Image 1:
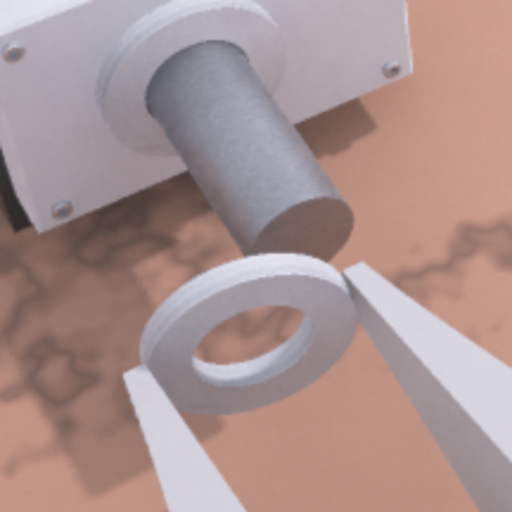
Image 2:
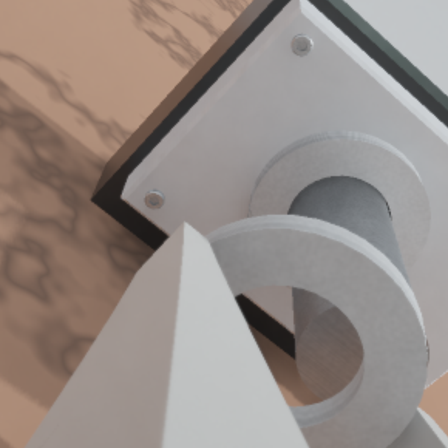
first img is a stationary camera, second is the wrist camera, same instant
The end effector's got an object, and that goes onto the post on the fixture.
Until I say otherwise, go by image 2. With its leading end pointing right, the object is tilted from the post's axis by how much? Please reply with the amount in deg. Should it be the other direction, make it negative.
+6
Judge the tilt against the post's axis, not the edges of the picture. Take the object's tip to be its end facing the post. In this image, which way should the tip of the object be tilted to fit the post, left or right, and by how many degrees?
Left, 6 degrees
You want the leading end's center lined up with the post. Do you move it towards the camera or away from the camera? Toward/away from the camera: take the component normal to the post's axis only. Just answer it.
away
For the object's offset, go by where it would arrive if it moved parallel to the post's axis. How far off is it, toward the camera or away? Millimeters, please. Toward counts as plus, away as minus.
+13 mm
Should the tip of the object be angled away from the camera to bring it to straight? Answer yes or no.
no
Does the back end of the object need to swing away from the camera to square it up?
Yes
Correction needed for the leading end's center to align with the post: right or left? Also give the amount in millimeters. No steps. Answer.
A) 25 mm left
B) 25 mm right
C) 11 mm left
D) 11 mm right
D
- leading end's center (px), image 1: (245, 324)
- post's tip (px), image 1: (302, 239)
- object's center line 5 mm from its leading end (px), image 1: (253, 345)
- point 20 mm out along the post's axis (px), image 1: (351, 313)
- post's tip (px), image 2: (362, 357)
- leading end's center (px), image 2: (286, 339)
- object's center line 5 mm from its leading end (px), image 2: (282, 358)
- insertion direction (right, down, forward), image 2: [0.07, -0.40, 0.91]
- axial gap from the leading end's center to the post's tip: 12 mm
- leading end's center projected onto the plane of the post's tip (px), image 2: (284, 292)
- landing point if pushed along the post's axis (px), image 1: (216, 277)
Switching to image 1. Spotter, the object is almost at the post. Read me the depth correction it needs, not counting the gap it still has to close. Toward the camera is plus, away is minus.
-4 mm
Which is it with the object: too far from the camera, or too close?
Too close to the camera, 4 mm.
